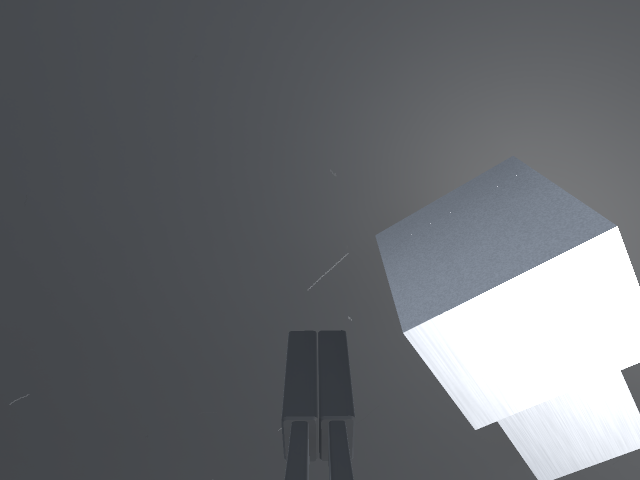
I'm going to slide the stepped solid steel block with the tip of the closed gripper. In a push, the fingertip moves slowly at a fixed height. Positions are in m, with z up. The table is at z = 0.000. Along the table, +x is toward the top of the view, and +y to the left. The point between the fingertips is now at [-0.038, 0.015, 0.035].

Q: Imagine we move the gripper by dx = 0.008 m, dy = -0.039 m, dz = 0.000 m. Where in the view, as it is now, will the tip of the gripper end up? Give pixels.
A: [456, 326]

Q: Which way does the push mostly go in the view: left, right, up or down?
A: right

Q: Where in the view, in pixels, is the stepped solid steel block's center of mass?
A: [519, 329]

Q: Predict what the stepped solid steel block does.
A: It slides, and turns clockwise by about 10° (seen from above).
